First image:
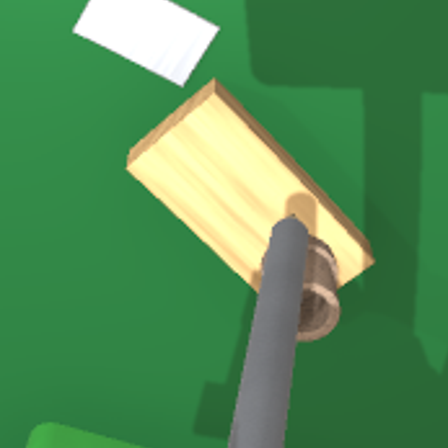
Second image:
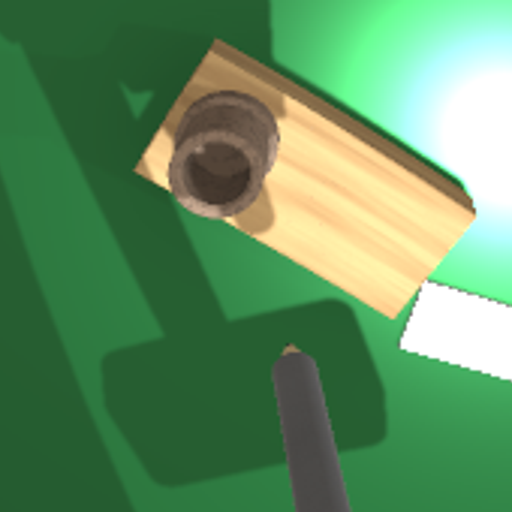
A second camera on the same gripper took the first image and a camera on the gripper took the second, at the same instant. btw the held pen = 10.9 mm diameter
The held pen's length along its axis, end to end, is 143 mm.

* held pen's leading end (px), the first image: (292, 214)
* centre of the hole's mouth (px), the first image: (305, 313)
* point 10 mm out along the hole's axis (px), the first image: (307, 329)
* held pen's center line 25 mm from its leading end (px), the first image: (287, 251)
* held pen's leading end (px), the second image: (289, 344)
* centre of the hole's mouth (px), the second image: (215, 175)
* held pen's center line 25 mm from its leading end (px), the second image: (299, 393)
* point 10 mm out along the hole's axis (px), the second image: (210, 188)
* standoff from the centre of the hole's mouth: 14.1 mm
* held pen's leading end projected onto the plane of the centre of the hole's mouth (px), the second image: (291, 319)
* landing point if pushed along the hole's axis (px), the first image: (289, 195)
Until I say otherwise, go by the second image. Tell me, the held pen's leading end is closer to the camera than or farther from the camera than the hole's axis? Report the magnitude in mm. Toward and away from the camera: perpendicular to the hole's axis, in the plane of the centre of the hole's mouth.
36.5 mm farther
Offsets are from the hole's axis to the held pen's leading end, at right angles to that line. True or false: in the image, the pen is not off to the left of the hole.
True
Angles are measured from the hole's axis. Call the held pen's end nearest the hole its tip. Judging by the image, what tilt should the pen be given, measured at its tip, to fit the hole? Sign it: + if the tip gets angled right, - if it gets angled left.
8°
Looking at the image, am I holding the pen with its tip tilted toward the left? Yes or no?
Yes
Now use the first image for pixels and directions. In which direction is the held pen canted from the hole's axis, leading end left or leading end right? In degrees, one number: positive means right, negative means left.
7
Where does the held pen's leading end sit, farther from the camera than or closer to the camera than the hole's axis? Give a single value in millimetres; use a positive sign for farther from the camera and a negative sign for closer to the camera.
-44.8
